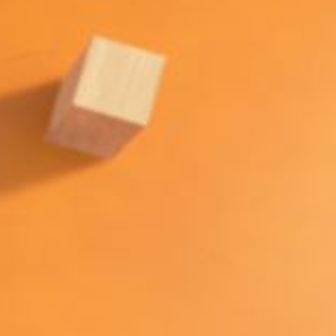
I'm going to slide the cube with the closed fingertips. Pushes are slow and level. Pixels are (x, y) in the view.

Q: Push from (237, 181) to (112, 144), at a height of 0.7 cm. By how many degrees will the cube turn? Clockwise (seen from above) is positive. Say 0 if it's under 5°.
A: 28

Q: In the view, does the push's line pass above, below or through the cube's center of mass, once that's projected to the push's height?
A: Below it

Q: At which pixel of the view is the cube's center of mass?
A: (103, 100)

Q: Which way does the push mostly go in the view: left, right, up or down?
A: left
